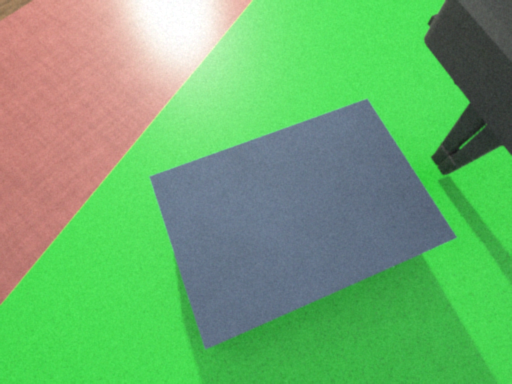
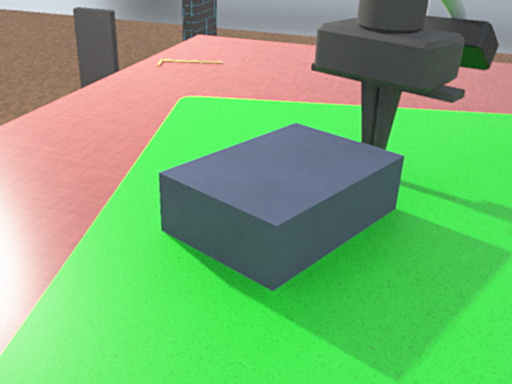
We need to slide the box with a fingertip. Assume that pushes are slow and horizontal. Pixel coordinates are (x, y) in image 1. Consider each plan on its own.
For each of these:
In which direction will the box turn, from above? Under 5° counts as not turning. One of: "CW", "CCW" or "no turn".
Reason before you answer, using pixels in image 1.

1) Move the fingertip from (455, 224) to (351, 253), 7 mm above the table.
Center of mass: (293, 217)
Looking along the push, its line passes 25 mm left of the center of mass.
Pushing on the left turns it clockwise.
Answer: CW

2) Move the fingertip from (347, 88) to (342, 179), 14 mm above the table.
Center of mass: (293, 217)
Looking along the push, its line passes 27 mm left of the center of mass.
Pushing on the left turns it clockwise.
Answer: CW

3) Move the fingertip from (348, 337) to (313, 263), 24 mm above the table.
Center of mass: (293, 217)
Looking along the push, its line passes 2 mm left of the center of mass.
That leaves almost no lever to turn it.
Answer: no turn

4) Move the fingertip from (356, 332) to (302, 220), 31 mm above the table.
Center of mass: (293, 217)
Looking along the push, its line passes 1 mm right of the center of mass.
That leaves almost no lever to turn it.
Answer: no turn

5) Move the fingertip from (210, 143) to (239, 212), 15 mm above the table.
Center of mass: (293, 217)
Looking along the push, its line passes 26 mm right of the center of mass.
Pushing on the right turns it counterclockwise.
Answer: CCW

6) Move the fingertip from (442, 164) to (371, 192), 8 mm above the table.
Center of mass: (293, 217)
Looking along the push, its line passes 1 mm left of the center of mass.
That leaves almost no lever to turn it.
Answer: no turn
